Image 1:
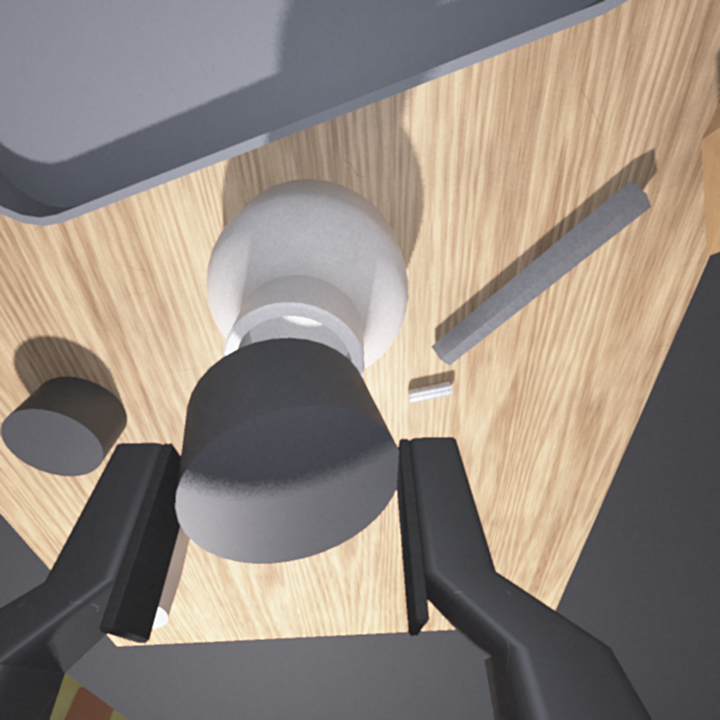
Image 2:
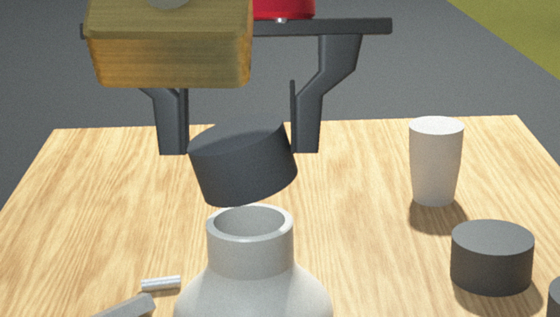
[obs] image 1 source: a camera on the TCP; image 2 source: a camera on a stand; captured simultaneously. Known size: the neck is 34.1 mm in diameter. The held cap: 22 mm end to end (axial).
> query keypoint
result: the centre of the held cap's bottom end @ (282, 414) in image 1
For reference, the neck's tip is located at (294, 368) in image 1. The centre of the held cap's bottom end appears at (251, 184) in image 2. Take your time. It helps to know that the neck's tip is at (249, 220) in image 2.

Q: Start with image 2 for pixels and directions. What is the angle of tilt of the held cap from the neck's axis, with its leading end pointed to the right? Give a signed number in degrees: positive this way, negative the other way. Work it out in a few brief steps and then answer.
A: Leading end at (251, 184)
20 mm back along its center line: (235, 137)
If it were straight, that would be at (249, 135)
The difference has a component of 13.8 px to the left
At about 2.66 px/mm, that's 13.8 / 2.66 = 5.2 mm
Its tail end leans asin(5.2 / 20) = 15° that way, so its leading end points to the right
So: 15
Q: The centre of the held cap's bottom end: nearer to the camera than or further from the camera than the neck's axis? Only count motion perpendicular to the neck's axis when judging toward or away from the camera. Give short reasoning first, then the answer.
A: Image 2: leading end at (251, 184), neck at (249, 220)
Image 1: leading end at (282, 414), neck at (294, 368)
Let g be the gap along the axis, d the offset away from image 2's camera, and s the offset to the right in image 2
s ≈ 1.2 mm
In image 2 it looks 13.9 mm out along the axis: 0.9 g + 0.43 d = 13.9
In image 1 it looks 10.4 mm out along the axis: 0.58 g + 0.77 d + 0.27 s = 10.4
Solving: g = 14.4 mm, d = 2.3 mm
So: further
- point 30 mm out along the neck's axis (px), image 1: (274, 463)
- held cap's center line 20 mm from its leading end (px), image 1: (296, 487)
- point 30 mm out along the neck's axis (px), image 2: (246, 148)
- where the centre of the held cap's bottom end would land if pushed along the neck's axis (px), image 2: (252, 217)
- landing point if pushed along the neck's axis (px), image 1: (291, 375)
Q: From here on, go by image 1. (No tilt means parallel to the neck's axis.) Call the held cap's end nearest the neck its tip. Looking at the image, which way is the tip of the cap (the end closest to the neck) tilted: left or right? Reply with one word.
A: left
